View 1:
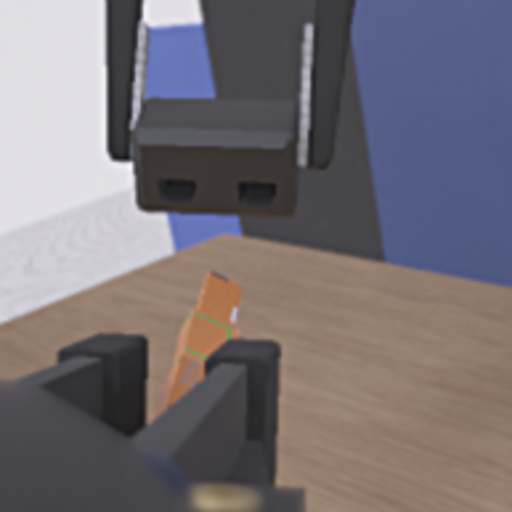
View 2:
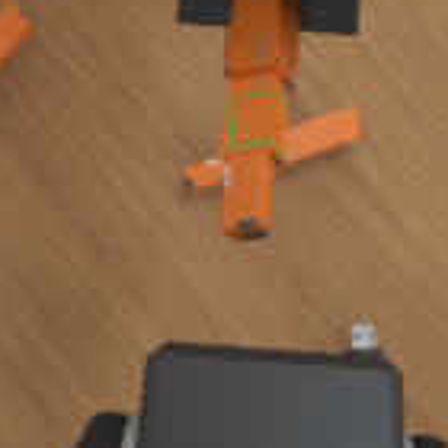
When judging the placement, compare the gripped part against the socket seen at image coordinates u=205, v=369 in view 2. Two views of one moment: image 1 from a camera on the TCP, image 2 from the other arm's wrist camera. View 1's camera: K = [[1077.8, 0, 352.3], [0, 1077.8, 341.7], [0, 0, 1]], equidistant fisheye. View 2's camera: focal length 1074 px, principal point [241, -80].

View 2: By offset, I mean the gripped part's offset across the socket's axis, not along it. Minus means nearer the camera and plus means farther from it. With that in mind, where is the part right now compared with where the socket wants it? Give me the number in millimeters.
+6.6 mm

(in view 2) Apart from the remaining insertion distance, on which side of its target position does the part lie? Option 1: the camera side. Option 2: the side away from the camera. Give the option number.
2

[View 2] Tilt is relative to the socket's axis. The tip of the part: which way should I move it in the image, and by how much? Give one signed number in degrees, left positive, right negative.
-2°

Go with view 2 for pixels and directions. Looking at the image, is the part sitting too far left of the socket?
No

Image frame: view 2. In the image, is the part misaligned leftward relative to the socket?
No
